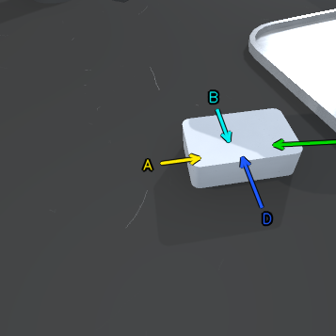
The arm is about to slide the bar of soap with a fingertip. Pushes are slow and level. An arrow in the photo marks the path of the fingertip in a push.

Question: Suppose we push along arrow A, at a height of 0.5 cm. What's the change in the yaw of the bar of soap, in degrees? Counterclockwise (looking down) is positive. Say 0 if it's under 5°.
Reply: 0
